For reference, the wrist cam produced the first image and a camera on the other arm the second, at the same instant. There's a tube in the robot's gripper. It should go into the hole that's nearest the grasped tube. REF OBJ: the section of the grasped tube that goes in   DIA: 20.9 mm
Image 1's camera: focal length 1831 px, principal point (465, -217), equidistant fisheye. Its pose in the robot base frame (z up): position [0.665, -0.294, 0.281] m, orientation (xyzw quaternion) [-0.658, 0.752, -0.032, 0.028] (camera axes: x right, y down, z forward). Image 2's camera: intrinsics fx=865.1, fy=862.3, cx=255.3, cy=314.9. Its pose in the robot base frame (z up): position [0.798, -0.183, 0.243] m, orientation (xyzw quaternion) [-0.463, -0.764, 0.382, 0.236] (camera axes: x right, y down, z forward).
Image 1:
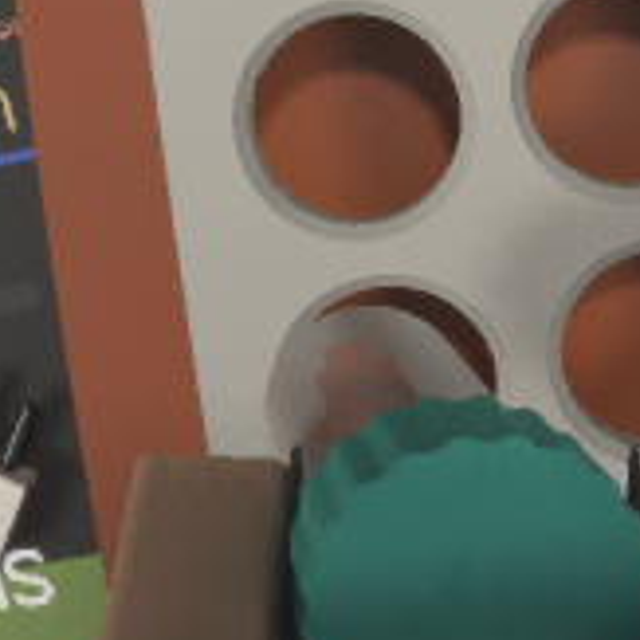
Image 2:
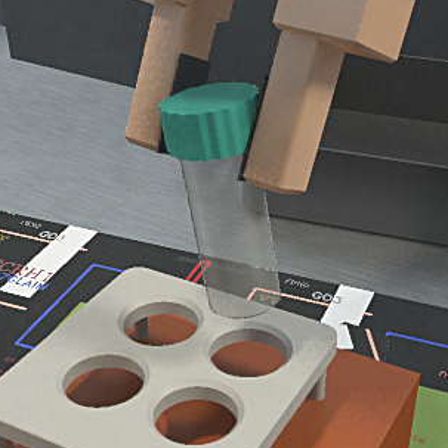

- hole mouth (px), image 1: (392, 391)
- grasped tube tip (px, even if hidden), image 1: (365, 401)
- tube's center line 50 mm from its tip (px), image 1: (456, 560)
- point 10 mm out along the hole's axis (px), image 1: (388, 413)
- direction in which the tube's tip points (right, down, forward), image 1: [-0.19, 0.08, 0.98]
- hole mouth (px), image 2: (248, 348)
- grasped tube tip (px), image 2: (245, 301)
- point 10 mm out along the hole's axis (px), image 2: (248, 322)
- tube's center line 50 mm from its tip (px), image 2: (215, 136)
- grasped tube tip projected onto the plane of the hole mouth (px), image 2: (245, 357)
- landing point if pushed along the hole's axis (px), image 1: (375, 356)
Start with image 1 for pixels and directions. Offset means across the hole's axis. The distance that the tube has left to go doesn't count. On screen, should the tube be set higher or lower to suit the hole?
lower
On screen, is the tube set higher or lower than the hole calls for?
higher
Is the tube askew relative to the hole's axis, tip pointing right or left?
left
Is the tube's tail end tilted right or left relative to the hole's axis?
right
